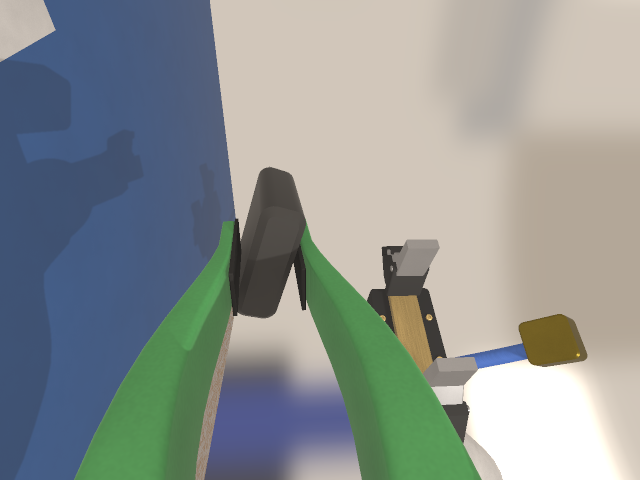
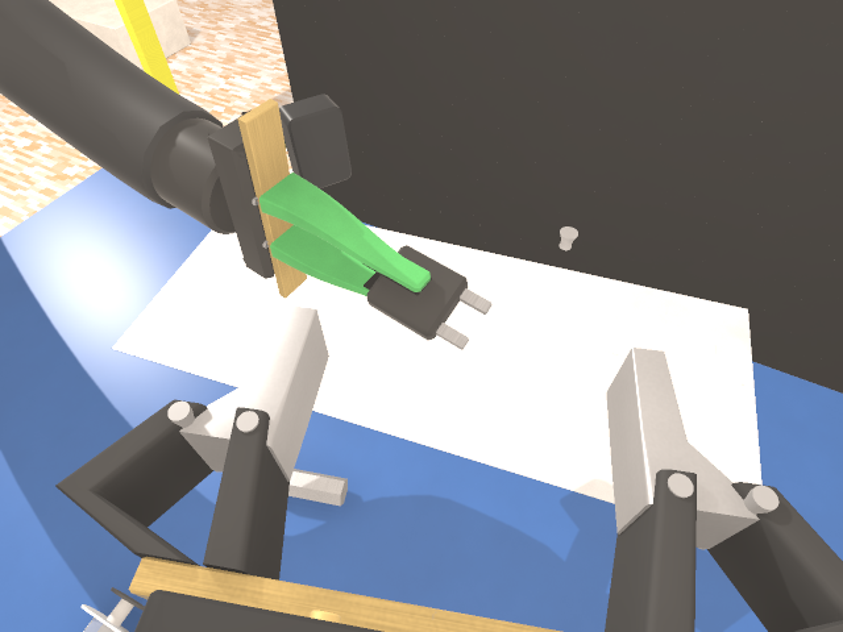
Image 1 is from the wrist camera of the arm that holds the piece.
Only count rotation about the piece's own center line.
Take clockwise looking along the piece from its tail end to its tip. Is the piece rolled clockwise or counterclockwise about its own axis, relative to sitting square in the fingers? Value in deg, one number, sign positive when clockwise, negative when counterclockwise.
+18
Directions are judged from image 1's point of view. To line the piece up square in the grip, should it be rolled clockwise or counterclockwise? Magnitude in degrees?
Counterclockwise, 18°
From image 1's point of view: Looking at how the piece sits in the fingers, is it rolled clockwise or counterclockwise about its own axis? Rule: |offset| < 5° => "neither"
Clockwise
